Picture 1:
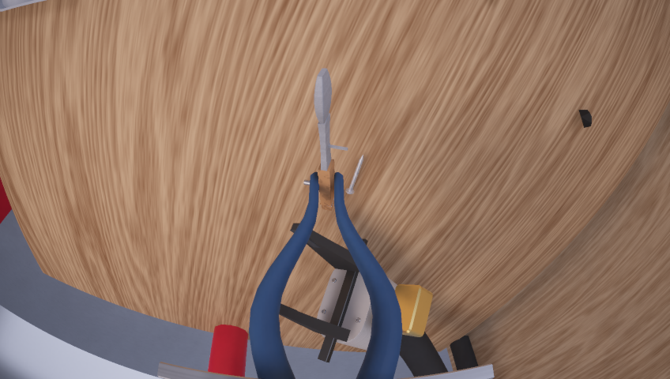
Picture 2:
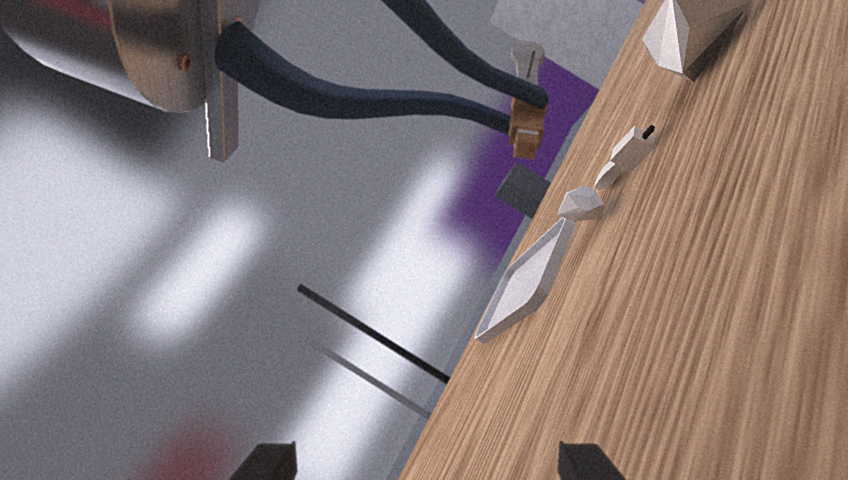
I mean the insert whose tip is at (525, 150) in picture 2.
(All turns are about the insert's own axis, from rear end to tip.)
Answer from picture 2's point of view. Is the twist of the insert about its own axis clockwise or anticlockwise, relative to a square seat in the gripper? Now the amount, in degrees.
15° anticlockwise
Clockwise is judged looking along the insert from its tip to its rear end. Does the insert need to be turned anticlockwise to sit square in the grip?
no
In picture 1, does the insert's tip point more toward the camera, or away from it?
away
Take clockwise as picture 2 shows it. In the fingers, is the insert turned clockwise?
no
